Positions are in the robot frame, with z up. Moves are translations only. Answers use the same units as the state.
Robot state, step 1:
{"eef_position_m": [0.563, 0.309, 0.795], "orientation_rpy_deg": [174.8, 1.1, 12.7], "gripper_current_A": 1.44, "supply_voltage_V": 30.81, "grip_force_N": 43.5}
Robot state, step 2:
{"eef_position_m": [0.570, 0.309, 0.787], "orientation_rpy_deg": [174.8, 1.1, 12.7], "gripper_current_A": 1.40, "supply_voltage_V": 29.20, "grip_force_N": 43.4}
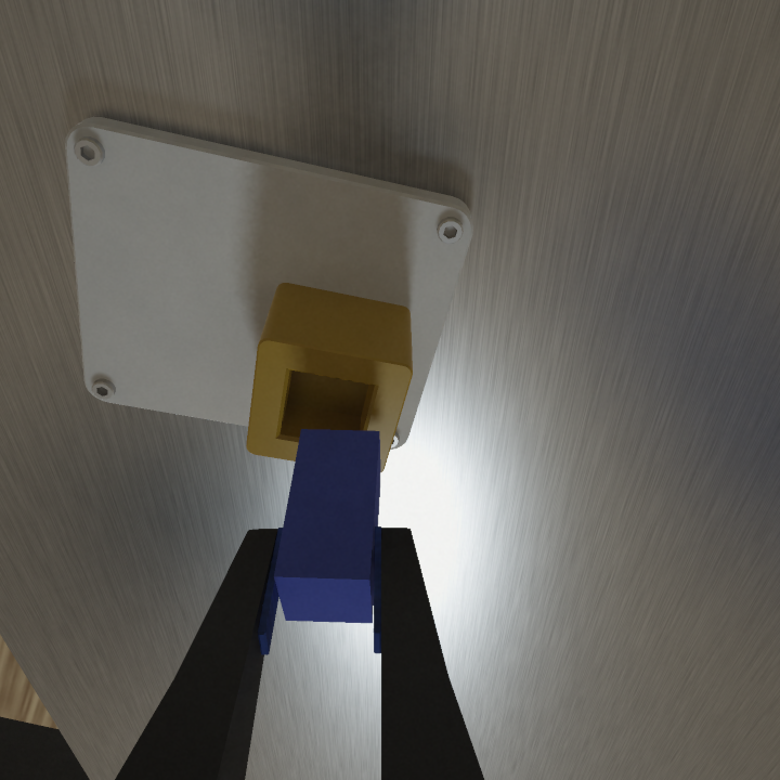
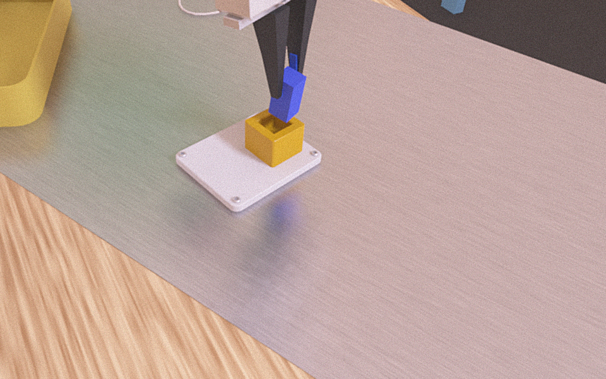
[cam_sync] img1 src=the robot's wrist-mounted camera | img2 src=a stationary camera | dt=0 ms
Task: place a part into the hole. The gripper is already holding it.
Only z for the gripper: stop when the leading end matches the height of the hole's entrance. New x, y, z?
[0.570, 0.309, 0.778]
